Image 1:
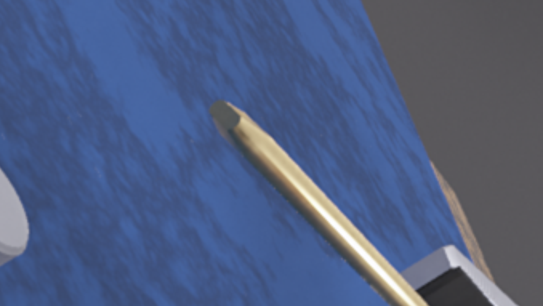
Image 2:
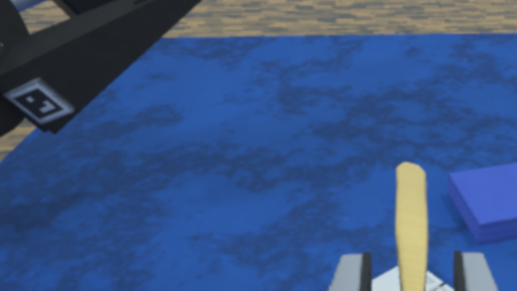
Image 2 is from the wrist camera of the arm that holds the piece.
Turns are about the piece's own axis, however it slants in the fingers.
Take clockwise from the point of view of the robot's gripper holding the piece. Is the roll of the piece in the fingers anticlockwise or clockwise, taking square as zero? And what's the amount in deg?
18 degrees clockwise
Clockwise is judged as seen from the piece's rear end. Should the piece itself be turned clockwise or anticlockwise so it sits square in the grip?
Anticlockwise
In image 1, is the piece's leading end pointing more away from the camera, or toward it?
Toward
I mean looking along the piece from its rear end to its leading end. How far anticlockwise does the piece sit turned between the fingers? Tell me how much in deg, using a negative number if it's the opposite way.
-18
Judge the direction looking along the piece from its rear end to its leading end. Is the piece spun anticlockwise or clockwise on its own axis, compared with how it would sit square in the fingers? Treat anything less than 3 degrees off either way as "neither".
Clockwise
